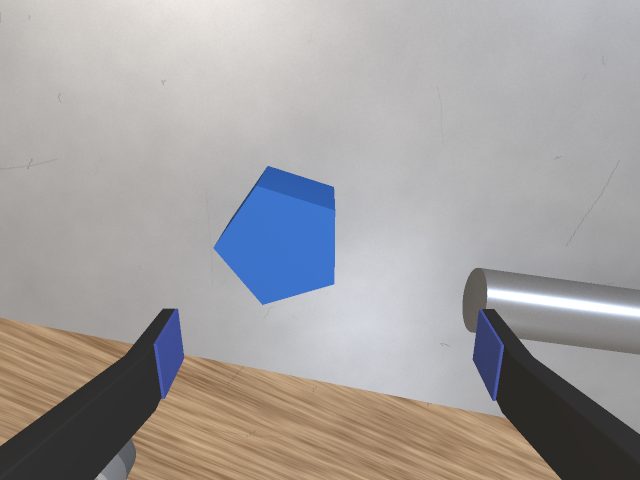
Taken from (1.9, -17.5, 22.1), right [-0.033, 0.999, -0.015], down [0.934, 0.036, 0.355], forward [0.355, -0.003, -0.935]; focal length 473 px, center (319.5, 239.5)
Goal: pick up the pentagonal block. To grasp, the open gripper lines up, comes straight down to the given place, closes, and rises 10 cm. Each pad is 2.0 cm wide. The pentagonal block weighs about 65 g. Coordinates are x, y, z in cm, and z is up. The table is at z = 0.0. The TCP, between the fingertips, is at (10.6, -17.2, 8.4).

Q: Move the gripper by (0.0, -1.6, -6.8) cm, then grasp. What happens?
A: It's held firmly, and lifts cleanly.

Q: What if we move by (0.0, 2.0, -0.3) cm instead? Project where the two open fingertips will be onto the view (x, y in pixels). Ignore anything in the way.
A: (241, 330) and (530, 331)

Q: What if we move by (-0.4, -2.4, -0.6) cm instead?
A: (116, 313) and (402, 314)

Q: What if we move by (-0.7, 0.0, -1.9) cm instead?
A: (194, 288) and (463, 289)

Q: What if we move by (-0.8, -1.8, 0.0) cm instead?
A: (126, 310) and (425, 311)
